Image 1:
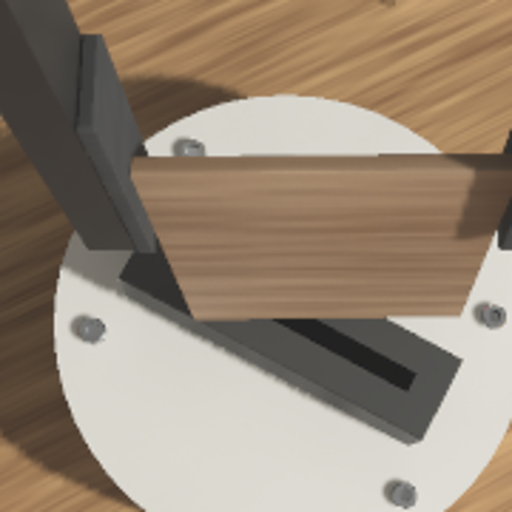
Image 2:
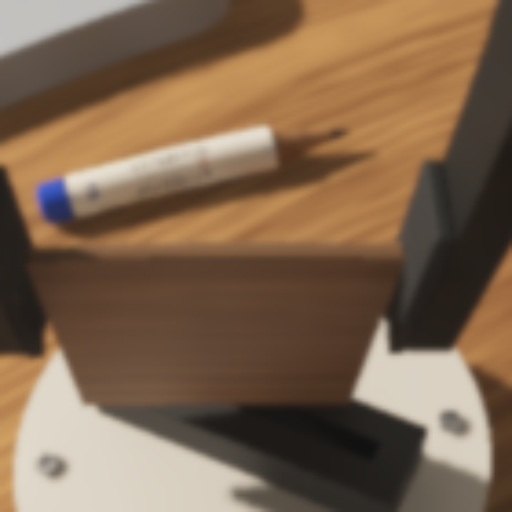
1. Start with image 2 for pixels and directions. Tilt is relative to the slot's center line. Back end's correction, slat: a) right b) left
b

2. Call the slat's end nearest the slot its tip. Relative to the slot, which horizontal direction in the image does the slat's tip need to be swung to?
Right

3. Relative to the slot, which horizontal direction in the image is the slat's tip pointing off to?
Left

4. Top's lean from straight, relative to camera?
9° toward the camera.

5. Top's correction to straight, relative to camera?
9° away from the camera.

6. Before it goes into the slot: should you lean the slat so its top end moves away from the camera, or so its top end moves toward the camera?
away

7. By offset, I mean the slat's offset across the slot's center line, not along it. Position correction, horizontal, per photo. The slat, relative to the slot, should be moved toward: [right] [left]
Right

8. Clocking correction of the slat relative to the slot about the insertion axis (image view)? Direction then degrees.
CW 28 deg

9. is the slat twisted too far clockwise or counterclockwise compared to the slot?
counterclockwise

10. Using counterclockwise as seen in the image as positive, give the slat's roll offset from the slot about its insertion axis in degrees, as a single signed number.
28
